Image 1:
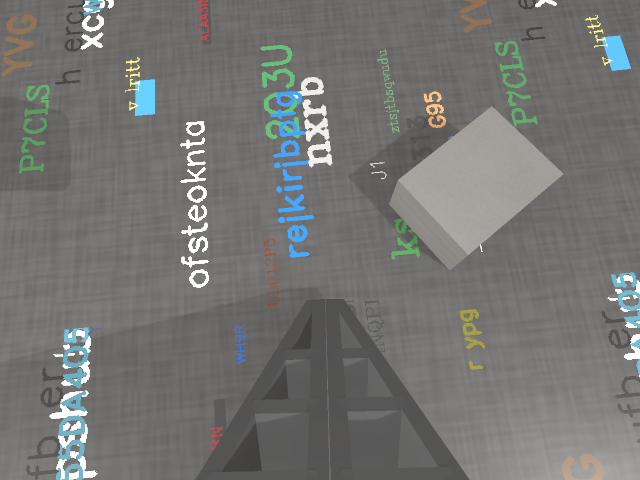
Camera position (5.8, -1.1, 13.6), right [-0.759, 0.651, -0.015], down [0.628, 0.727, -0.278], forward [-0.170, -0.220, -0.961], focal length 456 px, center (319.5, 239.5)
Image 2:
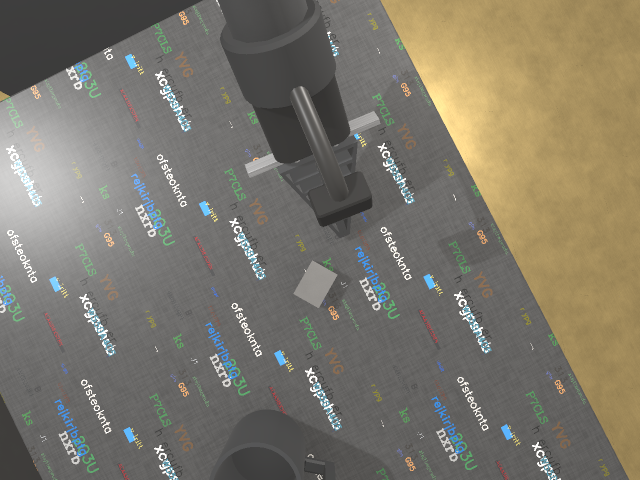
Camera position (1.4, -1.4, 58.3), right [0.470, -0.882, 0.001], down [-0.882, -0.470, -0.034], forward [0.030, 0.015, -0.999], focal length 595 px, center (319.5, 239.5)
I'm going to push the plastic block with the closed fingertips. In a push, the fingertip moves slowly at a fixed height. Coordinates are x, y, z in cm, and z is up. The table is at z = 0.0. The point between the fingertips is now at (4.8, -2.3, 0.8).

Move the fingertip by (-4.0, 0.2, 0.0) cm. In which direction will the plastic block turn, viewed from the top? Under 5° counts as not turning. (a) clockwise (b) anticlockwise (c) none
c

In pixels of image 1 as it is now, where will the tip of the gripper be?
(434, 226)

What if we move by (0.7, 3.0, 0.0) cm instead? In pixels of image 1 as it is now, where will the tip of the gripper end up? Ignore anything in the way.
(378, 414)

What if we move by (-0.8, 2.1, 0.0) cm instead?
(397, 348)
